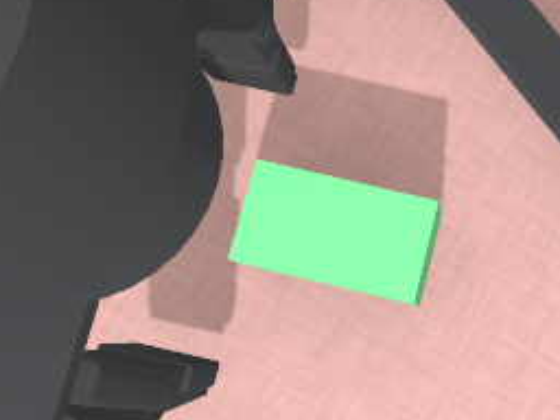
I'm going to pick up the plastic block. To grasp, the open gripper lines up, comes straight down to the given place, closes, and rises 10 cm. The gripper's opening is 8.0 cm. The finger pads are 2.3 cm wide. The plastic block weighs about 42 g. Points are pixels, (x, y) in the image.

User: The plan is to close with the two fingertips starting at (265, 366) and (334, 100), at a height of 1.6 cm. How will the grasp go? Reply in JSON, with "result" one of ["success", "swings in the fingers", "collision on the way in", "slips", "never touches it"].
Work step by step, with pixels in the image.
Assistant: Way in: clear.
The fingers overlap it by 1.4 cm from their tips.
Width at the pads: 2.8 cm
Once gripped, the pads press on it head-on.
Weight: about 42 g
Center of mass: (341, 235), 1.2 cm horizontally from the middle of where it's gripped
The pads can hold that.
Answer: {"result": "success"}
